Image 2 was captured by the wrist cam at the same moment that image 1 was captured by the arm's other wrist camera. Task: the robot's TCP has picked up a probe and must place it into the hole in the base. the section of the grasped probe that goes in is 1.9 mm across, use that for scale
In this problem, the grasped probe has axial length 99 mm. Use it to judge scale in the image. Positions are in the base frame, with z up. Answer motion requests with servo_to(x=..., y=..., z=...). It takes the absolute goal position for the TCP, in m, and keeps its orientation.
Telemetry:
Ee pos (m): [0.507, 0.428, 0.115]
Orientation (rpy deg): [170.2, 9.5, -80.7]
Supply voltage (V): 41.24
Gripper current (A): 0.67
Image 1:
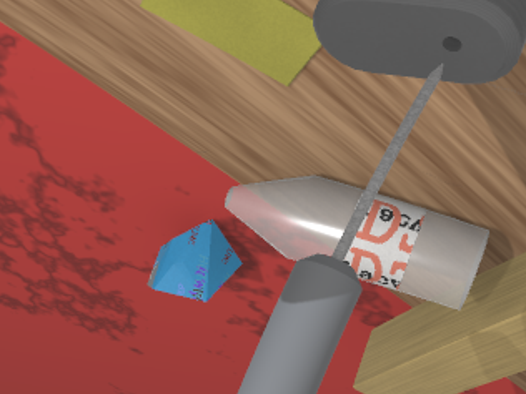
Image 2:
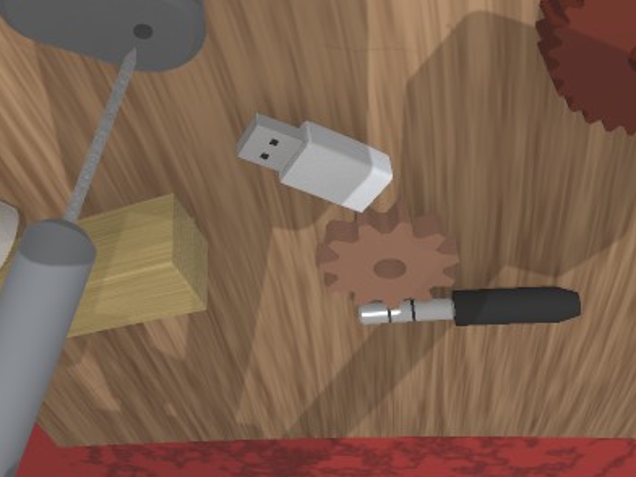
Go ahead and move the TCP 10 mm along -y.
servo_to(x=0.507, y=0.418, z=0.115)
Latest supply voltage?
41.24 V
